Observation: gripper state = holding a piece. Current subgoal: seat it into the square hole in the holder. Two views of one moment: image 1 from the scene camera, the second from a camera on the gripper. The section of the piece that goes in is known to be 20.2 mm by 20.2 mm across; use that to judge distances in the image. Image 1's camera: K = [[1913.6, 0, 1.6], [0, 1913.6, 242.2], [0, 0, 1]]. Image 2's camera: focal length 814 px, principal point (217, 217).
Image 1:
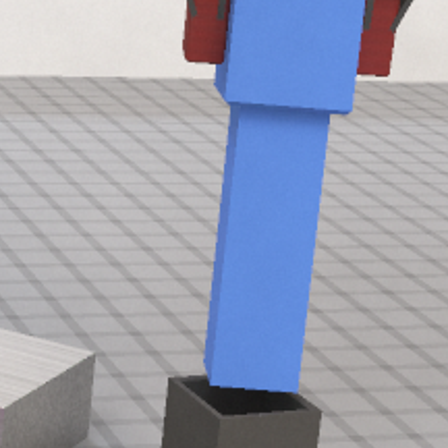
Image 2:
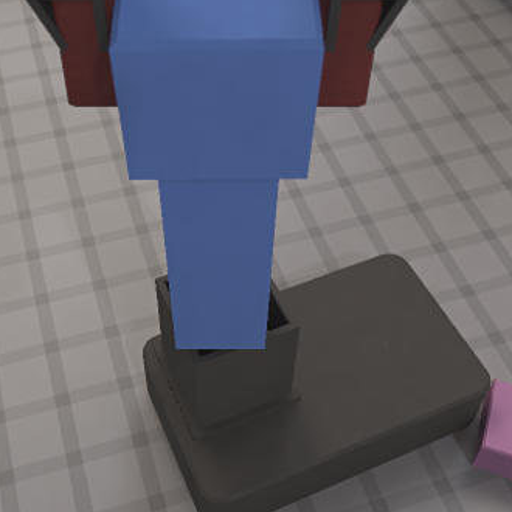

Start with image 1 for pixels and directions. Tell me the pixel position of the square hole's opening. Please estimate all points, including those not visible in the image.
(244, 393)
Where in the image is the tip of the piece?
(249, 377)
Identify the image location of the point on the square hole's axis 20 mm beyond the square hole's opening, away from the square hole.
(253, 313)
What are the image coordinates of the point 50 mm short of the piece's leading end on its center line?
(272, 168)
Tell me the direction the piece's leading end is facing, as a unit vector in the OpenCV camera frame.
[-0.08, 0.97, 0.21]
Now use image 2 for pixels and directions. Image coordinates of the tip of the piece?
(220, 310)
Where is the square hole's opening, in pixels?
(225, 301)
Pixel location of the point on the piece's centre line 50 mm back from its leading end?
(218, 175)
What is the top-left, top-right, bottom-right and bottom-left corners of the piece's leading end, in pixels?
(178, 273), (261, 273), (264, 348), (176, 349)
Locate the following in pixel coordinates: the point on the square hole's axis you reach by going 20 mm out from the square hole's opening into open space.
(226, 250)
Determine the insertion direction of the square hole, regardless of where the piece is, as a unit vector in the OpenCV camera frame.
[0.00, 0.65, 0.76]
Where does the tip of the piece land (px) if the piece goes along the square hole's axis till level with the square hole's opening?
(220, 316)
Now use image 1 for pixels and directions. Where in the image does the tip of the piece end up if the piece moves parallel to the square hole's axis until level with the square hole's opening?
(248, 387)
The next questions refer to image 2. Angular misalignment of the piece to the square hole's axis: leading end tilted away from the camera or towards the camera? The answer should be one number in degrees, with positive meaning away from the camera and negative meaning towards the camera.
5
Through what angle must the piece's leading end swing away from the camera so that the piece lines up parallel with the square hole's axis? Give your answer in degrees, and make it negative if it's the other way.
-5
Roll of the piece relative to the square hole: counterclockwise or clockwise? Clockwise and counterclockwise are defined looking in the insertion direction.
Clockwise
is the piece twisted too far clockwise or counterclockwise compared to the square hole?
clockwise
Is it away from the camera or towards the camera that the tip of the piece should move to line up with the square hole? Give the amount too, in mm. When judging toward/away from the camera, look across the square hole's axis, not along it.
Away, 4 mm
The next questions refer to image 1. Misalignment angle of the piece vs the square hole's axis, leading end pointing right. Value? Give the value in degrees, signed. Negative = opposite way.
0
